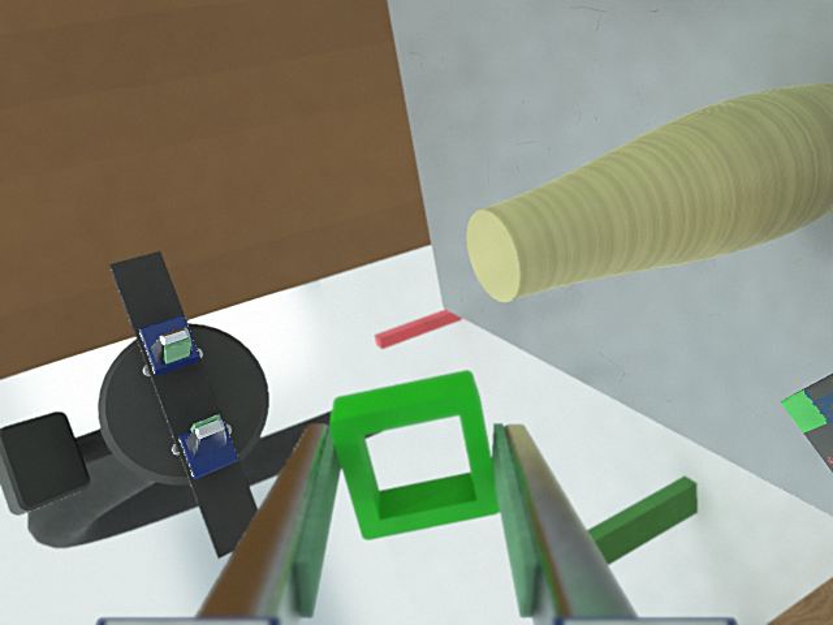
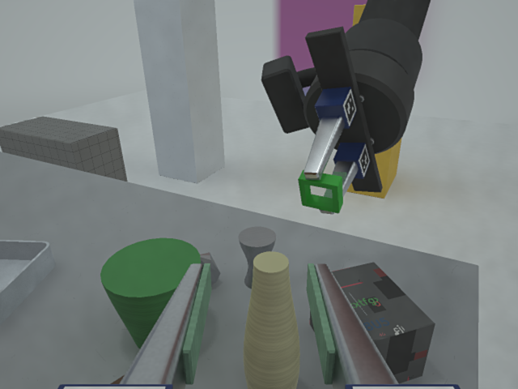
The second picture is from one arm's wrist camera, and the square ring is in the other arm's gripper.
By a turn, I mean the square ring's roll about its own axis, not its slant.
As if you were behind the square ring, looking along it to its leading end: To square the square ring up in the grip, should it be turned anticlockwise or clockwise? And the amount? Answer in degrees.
11.3° clockwise
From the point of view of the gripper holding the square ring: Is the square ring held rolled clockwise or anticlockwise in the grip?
anticlockwise
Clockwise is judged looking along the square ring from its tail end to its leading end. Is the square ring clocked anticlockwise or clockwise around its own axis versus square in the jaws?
anticlockwise
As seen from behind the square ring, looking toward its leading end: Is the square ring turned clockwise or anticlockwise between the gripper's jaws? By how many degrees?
11.3° anticlockwise
